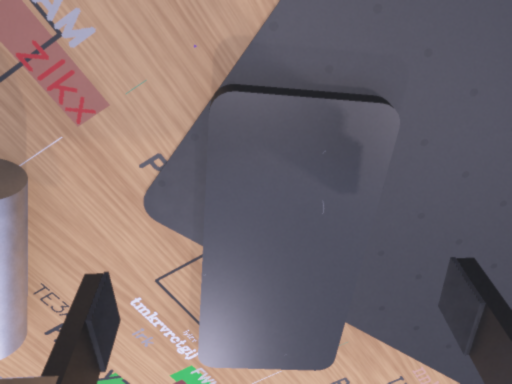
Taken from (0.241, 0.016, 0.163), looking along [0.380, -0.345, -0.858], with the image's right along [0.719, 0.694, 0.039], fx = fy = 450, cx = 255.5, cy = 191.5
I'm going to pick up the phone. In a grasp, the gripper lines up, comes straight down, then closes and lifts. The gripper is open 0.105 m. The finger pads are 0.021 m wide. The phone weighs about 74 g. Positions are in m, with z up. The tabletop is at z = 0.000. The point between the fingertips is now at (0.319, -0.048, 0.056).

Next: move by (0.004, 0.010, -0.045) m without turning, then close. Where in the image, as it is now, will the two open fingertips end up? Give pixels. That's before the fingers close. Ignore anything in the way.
(164, 206) and (425, 195)

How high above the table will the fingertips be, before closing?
0.011 m

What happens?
The fingers miss it, and close on air.
